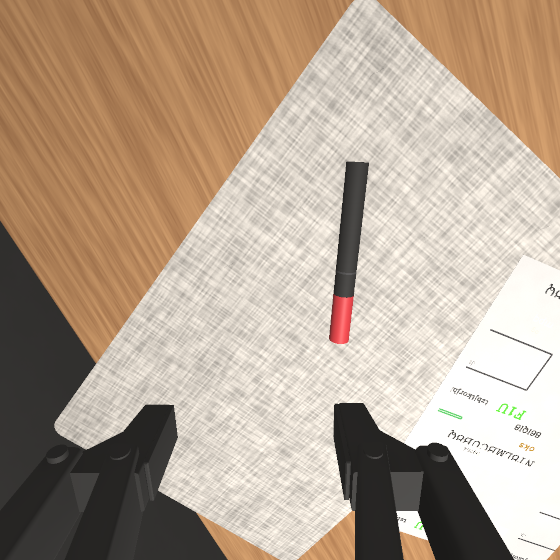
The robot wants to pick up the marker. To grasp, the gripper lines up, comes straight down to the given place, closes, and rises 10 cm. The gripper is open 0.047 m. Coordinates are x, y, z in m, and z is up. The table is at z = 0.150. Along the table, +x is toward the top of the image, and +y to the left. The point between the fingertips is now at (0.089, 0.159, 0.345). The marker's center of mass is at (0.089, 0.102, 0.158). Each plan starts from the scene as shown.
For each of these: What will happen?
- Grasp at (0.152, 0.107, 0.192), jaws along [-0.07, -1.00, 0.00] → The fingers miss it, and close on air.
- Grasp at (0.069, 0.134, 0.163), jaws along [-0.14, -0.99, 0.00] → A finger hits the marker on the way in.
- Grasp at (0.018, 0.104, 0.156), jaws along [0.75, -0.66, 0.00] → It slips out as the fingers close.
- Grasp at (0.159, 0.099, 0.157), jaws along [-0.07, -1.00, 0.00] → It's held firmly, and lifts cleanly.
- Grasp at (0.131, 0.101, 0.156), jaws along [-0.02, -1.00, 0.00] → It's held firmly, and lifts cleanly.
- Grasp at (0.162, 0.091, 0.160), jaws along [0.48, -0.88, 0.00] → A finger catches its edge, and pushes it aside.
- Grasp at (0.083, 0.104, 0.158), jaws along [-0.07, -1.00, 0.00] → It's held firmly, and lifts cleanly.
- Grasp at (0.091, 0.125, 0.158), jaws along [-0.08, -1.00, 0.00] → A finger hits the marker on the way in.
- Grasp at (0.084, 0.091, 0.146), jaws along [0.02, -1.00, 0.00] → A finger hits the table on the way in.
